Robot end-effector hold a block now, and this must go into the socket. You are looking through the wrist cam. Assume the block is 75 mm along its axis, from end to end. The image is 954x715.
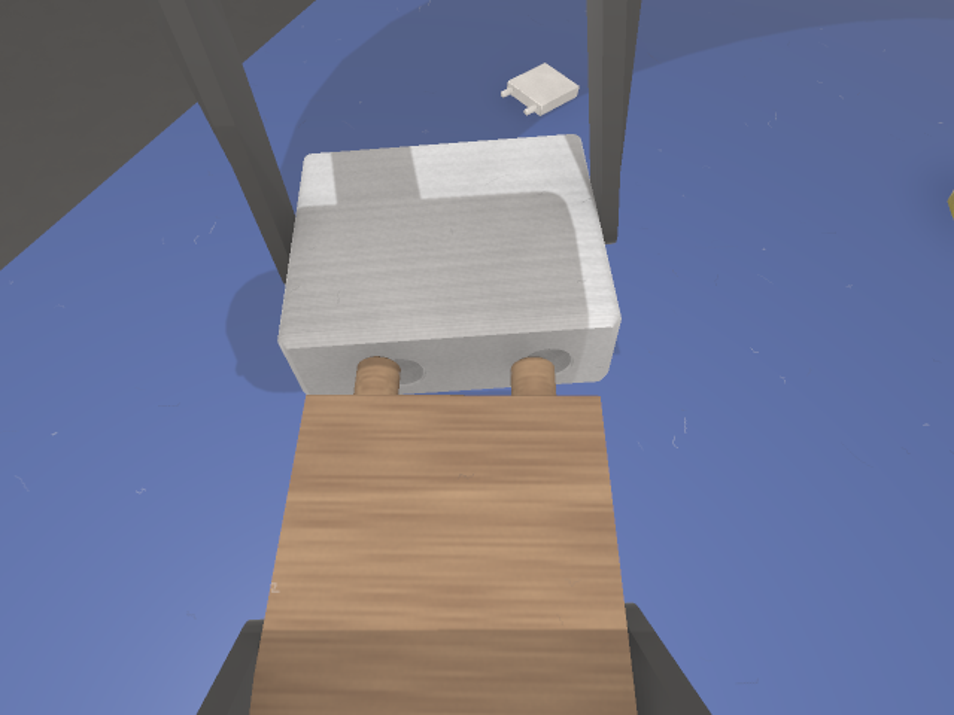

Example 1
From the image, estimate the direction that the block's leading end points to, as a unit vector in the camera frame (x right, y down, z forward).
[0.02, -0.83, 0.56]
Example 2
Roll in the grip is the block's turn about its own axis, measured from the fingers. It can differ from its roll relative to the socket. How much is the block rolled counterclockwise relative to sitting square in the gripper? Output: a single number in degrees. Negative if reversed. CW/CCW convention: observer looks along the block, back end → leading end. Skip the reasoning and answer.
4
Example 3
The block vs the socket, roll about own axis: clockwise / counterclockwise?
Clockwise
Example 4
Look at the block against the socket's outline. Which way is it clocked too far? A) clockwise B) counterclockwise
A
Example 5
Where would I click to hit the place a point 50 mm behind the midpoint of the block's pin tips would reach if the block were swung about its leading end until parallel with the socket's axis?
(467, 653)
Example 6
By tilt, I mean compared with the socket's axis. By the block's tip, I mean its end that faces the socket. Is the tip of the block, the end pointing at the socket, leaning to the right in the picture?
Yes
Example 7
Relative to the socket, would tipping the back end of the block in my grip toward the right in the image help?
Yes
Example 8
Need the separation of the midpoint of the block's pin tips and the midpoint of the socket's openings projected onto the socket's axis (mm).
2.0 mm
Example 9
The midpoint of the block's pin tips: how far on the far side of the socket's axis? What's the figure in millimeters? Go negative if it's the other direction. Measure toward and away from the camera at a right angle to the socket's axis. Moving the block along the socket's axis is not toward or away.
-4.0
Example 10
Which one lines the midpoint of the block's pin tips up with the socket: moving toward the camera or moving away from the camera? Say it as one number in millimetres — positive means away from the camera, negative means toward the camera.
4.0
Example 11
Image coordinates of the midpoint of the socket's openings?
(473, 368)
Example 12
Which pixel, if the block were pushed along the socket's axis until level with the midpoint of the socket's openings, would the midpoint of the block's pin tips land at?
(455, 358)
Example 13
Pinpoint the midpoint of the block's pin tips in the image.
(455, 366)
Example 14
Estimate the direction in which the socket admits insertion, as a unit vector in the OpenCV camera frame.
[-0.04, -0.83, 0.55]
